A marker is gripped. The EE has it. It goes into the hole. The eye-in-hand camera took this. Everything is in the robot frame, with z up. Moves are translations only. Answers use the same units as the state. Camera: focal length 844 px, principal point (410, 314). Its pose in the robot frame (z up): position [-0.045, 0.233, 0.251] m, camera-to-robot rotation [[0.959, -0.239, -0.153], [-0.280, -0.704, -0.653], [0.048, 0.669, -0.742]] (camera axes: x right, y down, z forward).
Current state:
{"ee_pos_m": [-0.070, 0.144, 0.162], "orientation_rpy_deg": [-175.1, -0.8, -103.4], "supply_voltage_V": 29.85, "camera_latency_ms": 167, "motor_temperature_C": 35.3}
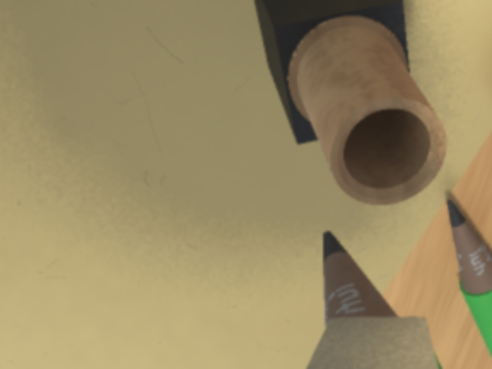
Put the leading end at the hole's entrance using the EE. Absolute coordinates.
[-0.058, 0.140, 0.133]
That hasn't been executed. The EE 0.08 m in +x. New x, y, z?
[0.010, 0.144, 0.162]
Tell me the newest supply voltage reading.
29.85 V
